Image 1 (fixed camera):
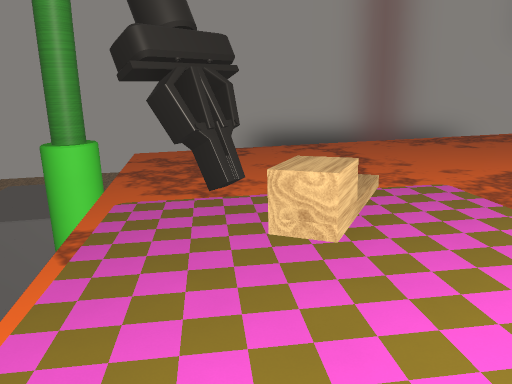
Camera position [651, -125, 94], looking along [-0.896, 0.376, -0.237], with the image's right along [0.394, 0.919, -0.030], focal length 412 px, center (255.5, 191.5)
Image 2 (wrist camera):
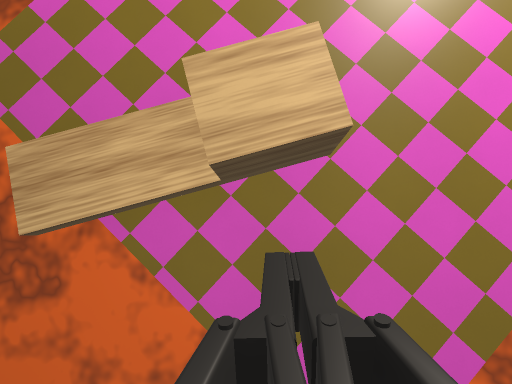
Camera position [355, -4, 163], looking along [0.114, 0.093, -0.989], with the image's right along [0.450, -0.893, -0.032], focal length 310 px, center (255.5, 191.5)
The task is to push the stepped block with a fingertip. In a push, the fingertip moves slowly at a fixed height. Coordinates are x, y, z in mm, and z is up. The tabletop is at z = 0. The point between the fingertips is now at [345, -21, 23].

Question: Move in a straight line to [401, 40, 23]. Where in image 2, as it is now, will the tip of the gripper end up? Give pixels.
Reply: [225, 109]

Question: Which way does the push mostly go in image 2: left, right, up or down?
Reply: up

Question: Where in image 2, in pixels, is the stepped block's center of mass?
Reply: [215, 130]

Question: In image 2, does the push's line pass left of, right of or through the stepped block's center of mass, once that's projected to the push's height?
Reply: Right of it

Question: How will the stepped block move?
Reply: It slides, and turns counterclockwise by about 15° (seen from above).

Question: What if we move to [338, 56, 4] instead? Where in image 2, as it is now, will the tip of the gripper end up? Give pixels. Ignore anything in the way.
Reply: [147, 214]

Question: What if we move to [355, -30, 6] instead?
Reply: [313, 261]
